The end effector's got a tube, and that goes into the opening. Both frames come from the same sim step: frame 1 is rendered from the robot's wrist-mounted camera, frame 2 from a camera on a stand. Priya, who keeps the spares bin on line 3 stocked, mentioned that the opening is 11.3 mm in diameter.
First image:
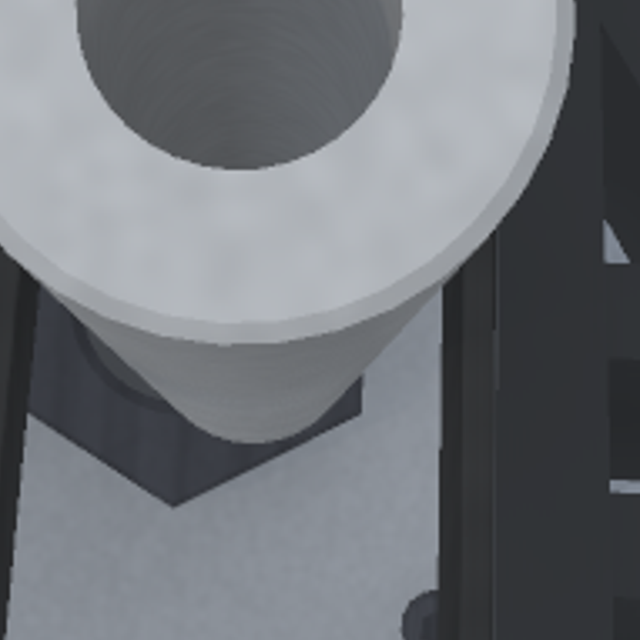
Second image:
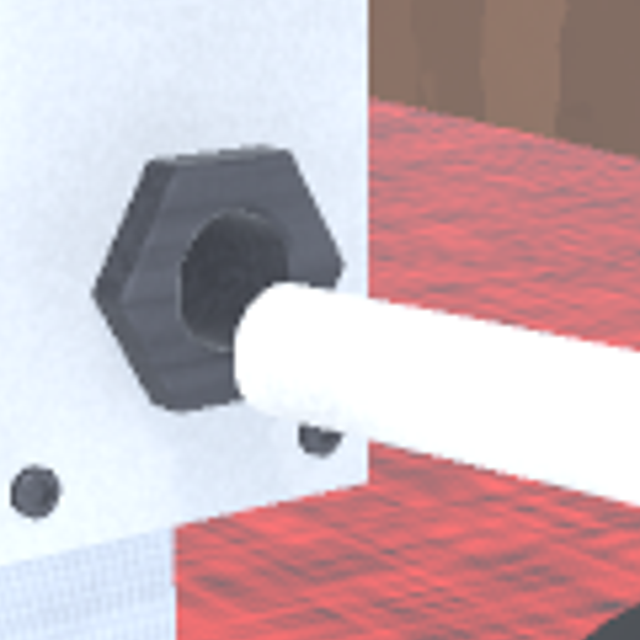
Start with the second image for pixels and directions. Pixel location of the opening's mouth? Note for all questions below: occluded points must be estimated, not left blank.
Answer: (239, 283)

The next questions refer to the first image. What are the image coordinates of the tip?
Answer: (252, 342)

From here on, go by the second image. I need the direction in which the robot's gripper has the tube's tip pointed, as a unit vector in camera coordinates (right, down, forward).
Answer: [-0.72, -0.20, 0.67]

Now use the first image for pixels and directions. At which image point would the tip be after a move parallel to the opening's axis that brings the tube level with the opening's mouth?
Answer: (253, 334)

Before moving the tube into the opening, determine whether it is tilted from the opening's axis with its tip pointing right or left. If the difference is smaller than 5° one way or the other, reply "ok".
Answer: ok

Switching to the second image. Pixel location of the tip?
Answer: (281, 349)

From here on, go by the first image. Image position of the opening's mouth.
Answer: (184, 299)

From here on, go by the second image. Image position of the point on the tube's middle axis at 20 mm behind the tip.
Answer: (474, 392)

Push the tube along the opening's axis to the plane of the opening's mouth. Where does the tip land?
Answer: (223, 332)

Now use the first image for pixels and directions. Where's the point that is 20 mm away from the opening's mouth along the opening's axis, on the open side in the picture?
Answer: (173, 318)

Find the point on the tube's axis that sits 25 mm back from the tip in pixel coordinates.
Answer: (251, 314)

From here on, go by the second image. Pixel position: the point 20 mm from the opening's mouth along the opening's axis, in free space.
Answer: (404, 326)

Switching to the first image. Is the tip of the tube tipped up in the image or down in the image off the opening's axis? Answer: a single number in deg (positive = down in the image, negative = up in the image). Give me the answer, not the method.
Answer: 6.1
